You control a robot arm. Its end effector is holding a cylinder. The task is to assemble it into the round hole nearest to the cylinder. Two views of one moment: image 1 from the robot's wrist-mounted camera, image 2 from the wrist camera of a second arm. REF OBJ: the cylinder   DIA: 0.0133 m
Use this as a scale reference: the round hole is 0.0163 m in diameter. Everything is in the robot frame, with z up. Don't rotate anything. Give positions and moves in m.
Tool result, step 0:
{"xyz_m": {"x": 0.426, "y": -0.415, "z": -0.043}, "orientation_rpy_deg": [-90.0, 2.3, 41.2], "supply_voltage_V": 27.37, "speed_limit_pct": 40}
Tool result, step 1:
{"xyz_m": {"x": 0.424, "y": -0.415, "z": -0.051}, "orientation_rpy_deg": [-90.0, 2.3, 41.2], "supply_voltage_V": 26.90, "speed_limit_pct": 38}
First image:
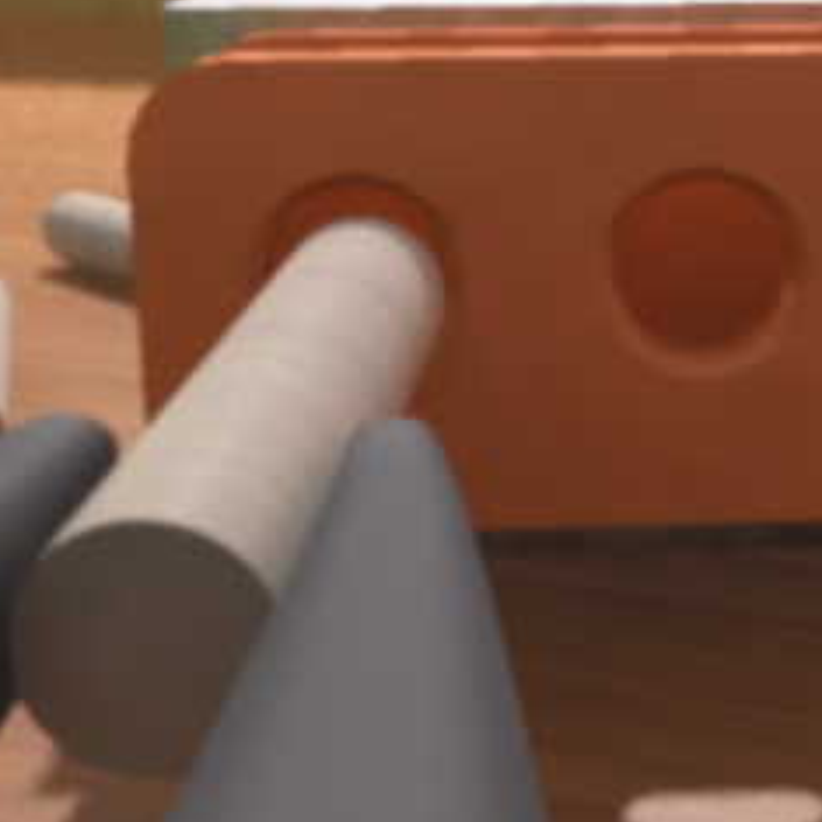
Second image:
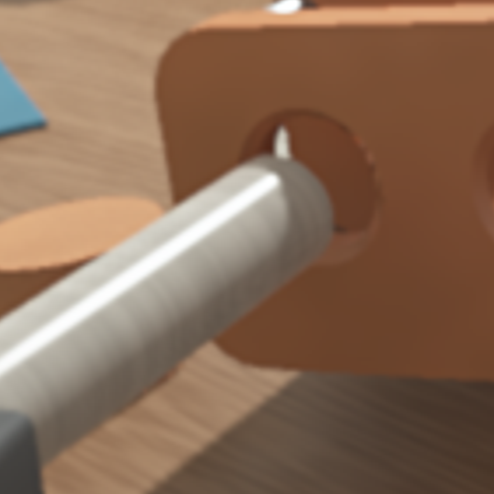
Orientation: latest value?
[-90.0, 2.3, 41.2]

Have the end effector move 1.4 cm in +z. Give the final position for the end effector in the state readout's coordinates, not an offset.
{"x": 0.424, "y": -0.415, "z": -0.037}
